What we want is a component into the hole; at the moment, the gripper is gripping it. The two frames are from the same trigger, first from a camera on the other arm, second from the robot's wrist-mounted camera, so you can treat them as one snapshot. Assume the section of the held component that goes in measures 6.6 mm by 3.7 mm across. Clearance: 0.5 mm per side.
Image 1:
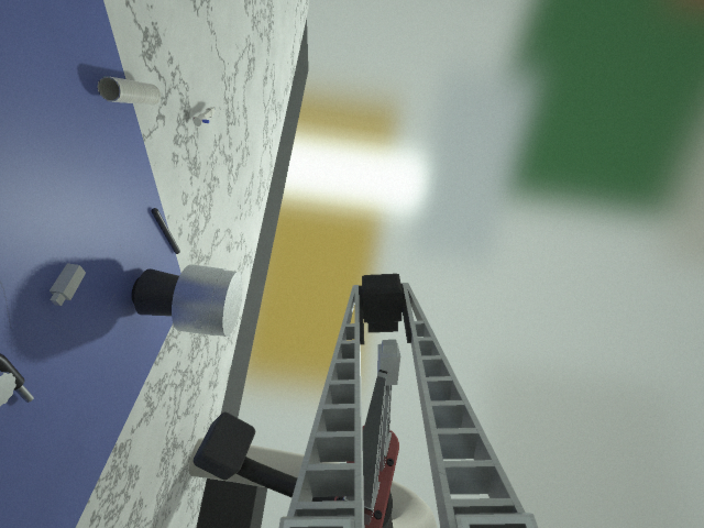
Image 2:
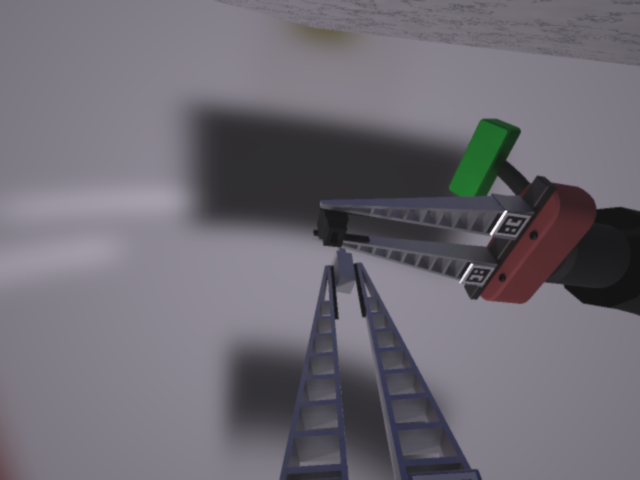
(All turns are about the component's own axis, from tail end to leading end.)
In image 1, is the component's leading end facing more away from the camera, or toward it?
toward

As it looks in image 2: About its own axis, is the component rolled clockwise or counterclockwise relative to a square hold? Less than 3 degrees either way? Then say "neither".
clockwise

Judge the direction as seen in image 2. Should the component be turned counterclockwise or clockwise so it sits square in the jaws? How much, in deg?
21 degrees counterclockwise

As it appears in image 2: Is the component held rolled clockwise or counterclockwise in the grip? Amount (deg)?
21 degrees clockwise

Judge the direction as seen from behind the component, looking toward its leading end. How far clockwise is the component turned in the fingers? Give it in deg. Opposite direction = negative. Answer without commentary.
+21
